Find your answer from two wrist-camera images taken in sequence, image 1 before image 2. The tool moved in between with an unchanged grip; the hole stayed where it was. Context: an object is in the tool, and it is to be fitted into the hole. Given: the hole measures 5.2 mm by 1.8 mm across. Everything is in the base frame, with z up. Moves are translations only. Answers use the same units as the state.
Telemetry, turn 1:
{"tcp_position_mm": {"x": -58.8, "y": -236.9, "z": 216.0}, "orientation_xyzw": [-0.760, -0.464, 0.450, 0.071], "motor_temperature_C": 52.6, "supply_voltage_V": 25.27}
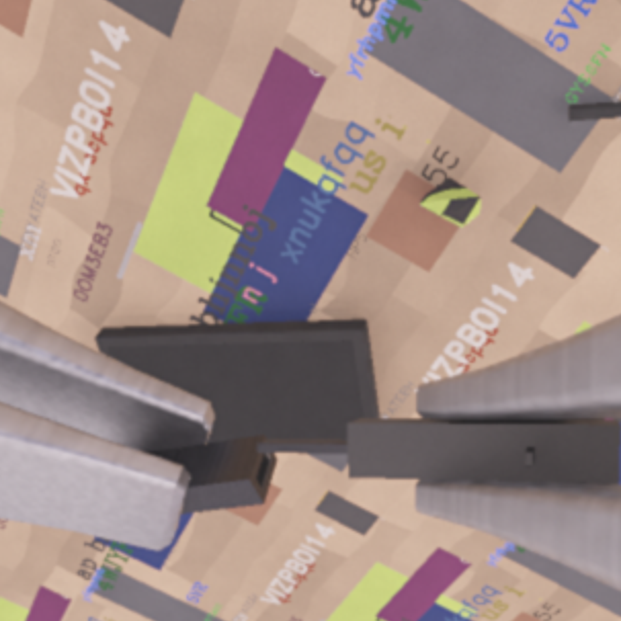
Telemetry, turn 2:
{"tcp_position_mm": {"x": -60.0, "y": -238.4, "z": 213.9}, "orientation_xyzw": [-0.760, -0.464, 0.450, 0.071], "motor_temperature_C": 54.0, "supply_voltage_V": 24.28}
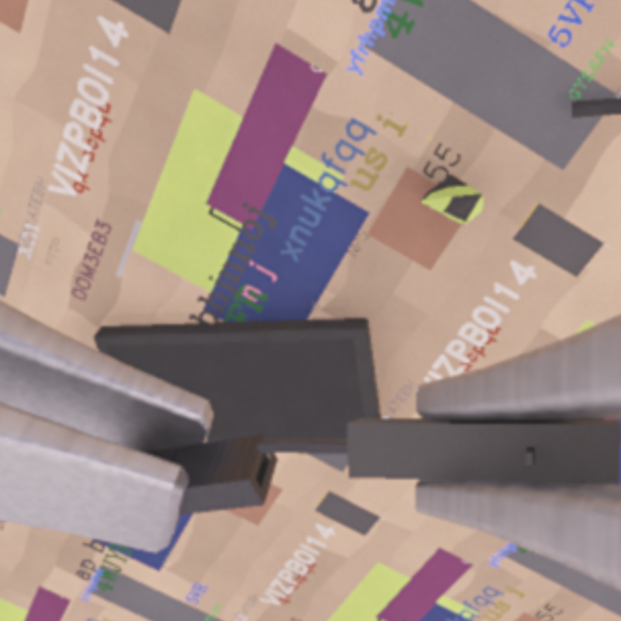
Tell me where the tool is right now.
{"x": -60.0, "y": -238.4, "z": 213.9}

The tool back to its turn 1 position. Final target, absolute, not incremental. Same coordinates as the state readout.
{"x": -58.8, "y": -236.9, "z": 216.0}
